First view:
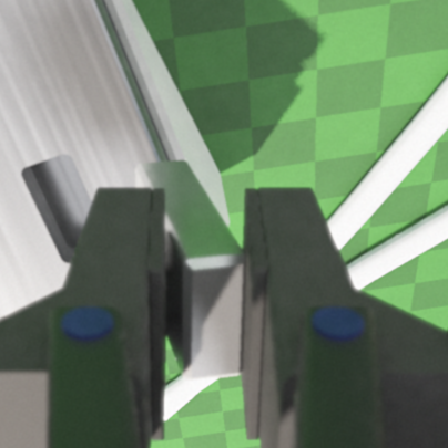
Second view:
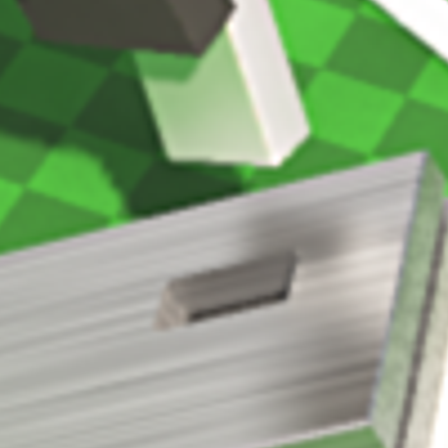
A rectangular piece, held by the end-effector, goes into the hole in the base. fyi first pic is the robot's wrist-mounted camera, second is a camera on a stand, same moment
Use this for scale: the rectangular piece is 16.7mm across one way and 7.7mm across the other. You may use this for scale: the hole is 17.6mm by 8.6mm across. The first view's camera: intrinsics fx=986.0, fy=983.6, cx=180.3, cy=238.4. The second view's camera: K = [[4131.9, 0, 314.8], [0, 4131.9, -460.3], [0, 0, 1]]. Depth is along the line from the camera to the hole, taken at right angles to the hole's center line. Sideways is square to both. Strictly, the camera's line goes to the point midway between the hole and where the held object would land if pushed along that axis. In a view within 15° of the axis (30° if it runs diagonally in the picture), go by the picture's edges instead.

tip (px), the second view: (241, 150)
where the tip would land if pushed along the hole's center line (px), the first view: (164, 193)
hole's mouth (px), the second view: (225, 291)
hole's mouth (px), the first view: (66, 210)
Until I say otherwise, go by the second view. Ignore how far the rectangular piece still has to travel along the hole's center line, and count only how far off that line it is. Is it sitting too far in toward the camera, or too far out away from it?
Too far out away from it
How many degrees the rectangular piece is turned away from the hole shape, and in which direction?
20.9° clockwise
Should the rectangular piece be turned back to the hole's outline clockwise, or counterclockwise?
counterclockwise
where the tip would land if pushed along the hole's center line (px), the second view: (267, 194)
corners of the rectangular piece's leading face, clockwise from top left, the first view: (140, 166), (180, 163), (180, 255), (142, 259)
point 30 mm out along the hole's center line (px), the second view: (107, 101)
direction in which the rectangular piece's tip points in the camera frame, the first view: [-0.22, -0.42, 0.88]
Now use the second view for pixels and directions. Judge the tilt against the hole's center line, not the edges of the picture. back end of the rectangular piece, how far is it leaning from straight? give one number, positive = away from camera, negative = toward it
+9.7°
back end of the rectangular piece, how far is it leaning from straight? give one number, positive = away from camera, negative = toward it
+9.7°
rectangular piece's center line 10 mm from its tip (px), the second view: (215, 74)
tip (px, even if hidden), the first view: (161, 212)
